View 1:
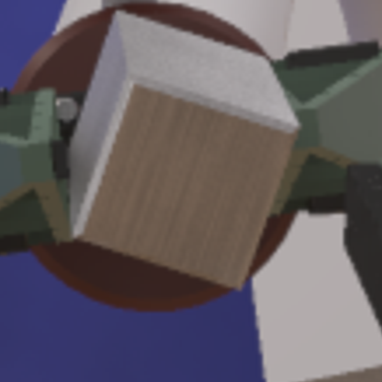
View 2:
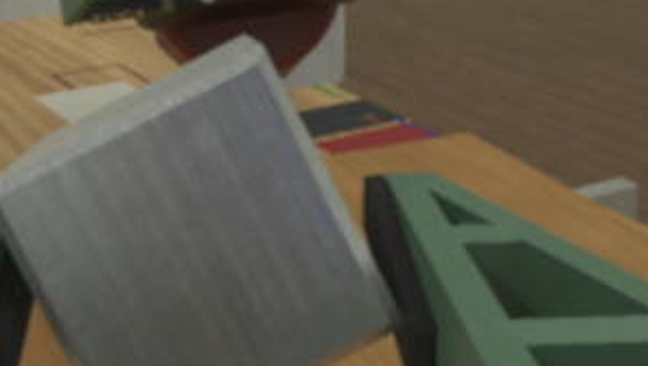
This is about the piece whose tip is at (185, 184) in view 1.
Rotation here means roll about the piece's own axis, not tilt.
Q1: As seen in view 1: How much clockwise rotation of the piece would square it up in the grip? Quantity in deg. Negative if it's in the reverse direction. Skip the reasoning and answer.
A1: -26
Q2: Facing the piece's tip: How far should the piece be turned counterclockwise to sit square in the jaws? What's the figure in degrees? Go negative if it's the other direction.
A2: 26
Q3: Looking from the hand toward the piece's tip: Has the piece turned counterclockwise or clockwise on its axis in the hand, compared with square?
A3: Counterclockwise
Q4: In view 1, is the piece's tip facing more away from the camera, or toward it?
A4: Toward
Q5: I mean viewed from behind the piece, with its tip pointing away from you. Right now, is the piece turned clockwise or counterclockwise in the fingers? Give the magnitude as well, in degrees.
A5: 26 deg counterclockwise
